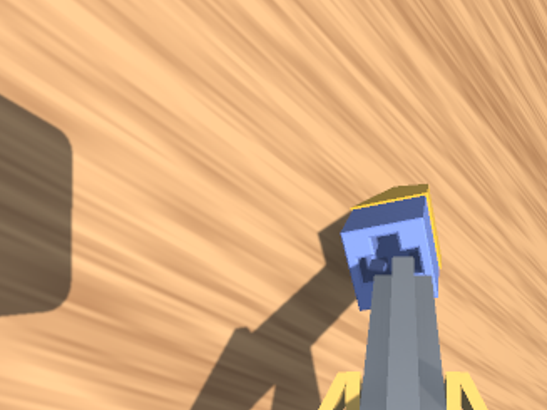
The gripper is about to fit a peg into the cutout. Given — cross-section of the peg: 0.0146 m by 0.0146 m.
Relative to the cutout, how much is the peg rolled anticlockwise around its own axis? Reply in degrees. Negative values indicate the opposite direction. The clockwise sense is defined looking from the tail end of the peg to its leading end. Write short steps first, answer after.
Across its leading end, its midline runs from (377,283) to (428,283)
Matched to the cutout, that would run from (377,288) to (428,278)
So it's rolled about 12° clockwise
So: -12

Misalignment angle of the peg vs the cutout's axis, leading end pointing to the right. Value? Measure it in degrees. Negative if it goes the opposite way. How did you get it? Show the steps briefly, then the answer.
Leading end at (403,283)
50 mm back along its center line: (403,378)
If it were straight, that would be at (388,370)
The difference has a component of 16.2 px to the right
At about 5.25 px/mm, that's 16.2 / 5.25 = 3.1 mm
Its tail end leans asin(3.1 / 50) = 4° that way, so its leading end points to the left
So: -4

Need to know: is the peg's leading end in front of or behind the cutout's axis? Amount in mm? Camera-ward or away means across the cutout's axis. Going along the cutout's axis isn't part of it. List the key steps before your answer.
Leading end at (403,283), cutout at (390,266)
Gap along the axis ≈ 7.5 mm
Pushed straight in, it lands at (404,274)
Its miss has a component of 4.9 px away from the viewer
Scale that way ≈ 3.62 px/mm
Offset = 4.9 / 3.62 = 1.4 mm
So: Behind, 1.4 mm
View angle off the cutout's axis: 18°
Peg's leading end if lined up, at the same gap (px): (387,275)
